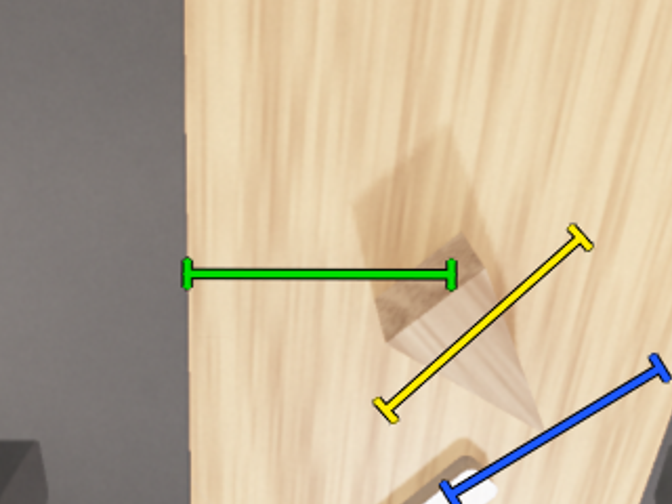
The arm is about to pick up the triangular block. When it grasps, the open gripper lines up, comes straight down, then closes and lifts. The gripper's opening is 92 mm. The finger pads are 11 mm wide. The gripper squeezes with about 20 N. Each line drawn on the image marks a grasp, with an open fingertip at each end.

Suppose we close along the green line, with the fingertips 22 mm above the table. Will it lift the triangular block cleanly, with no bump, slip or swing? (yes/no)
no
